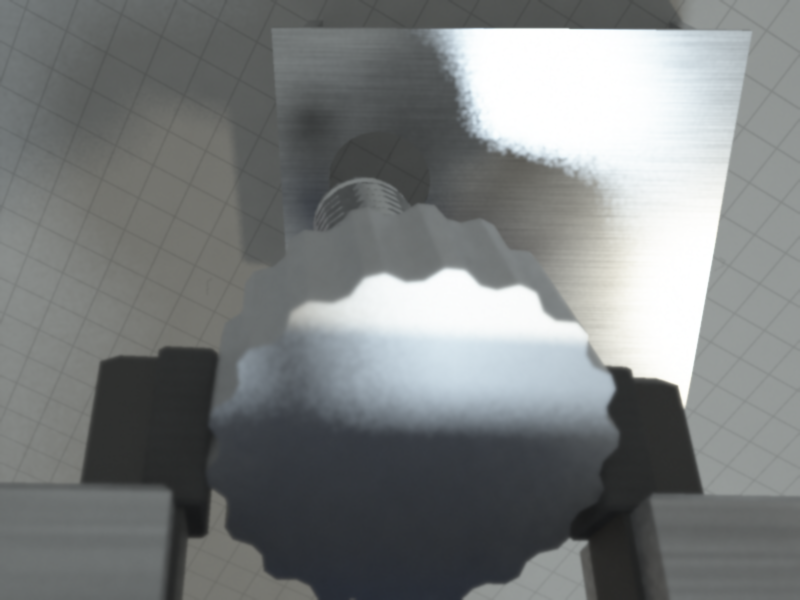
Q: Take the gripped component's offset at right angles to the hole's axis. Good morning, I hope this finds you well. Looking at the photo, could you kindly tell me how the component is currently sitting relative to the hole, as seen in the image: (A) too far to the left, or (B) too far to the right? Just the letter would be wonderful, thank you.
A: A
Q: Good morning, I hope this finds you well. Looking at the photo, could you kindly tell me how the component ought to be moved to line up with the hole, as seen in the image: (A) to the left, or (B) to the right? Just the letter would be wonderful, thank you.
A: B
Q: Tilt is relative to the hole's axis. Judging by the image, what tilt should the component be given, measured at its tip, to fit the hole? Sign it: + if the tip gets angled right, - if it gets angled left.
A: 9°
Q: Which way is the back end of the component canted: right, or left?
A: It's canted right.
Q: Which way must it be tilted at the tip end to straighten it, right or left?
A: right
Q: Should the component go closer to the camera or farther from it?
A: Closer
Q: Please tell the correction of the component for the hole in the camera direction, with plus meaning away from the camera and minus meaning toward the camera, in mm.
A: -5.7 mm
